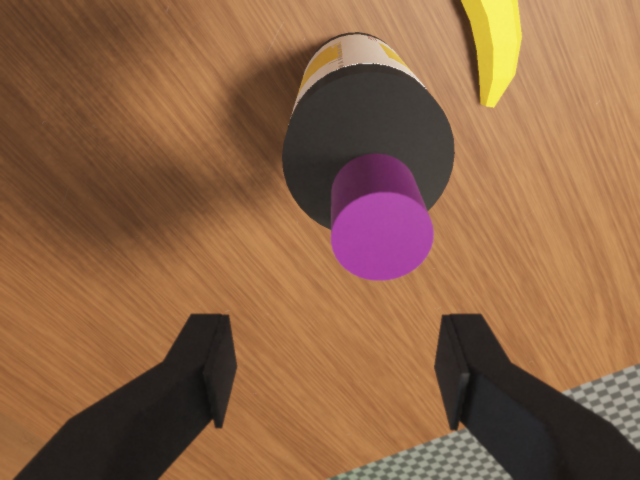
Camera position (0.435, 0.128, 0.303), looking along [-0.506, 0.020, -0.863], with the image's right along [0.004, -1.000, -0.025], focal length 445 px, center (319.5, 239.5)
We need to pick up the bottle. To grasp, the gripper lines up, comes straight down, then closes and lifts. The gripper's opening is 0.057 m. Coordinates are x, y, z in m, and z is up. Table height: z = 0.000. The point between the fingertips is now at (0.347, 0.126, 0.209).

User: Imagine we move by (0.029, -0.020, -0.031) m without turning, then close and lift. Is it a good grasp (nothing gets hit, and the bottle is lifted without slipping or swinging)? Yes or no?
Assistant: Yes

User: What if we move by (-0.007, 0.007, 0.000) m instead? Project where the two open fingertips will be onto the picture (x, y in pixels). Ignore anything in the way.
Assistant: (210, 358) and (408, 358)

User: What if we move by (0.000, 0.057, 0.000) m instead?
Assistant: (33, 336) and (231, 336)

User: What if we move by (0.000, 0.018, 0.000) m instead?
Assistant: (169, 339) and (371, 339)

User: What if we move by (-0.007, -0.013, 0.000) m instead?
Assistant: (279, 360) and (478, 361)

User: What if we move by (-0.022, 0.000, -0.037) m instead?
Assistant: (257, 315) and (409, 316)

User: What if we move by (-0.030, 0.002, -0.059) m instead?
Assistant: (262, 297) and (395, 297)
